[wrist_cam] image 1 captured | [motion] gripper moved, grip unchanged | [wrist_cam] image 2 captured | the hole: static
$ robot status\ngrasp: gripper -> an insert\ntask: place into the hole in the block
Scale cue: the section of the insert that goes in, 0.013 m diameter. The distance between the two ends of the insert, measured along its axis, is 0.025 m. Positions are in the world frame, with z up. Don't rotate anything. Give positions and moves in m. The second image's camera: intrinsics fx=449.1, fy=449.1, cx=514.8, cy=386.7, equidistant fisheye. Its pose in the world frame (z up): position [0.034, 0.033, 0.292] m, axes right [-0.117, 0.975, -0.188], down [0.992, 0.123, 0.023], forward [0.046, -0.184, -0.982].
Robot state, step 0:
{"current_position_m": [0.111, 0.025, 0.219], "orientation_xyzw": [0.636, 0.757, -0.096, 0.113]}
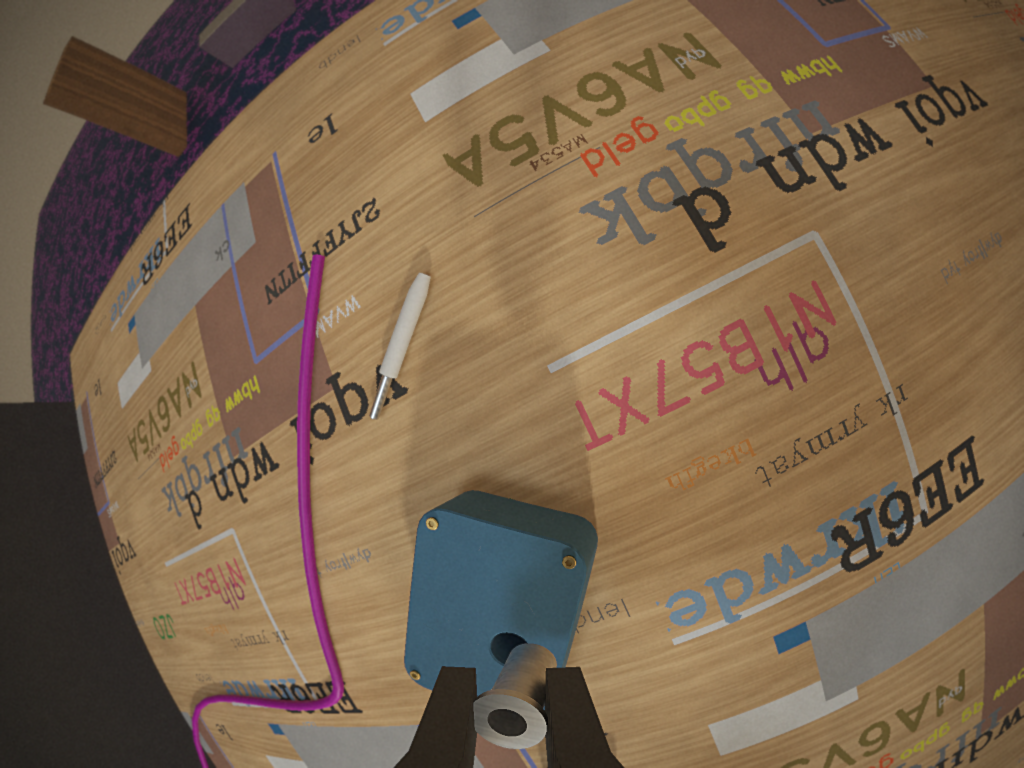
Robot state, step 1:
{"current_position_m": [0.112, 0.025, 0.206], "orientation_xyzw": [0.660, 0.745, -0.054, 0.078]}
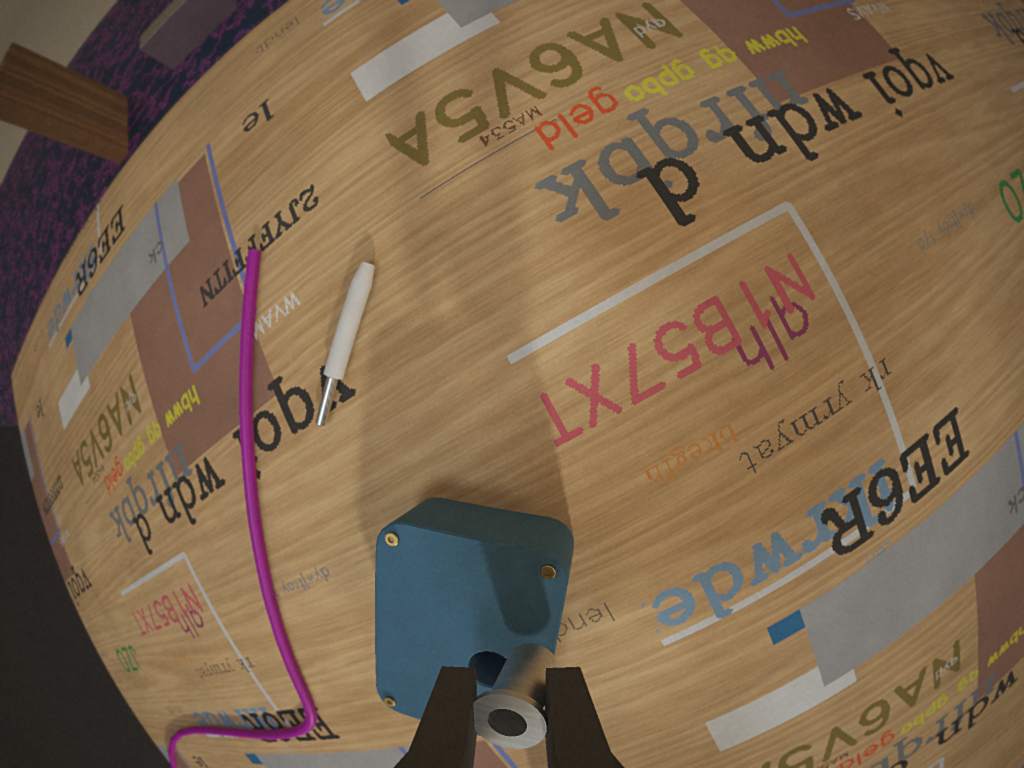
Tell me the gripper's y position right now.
0.025

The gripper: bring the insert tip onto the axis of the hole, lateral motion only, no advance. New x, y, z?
[0.122, 0.013, 0.206]
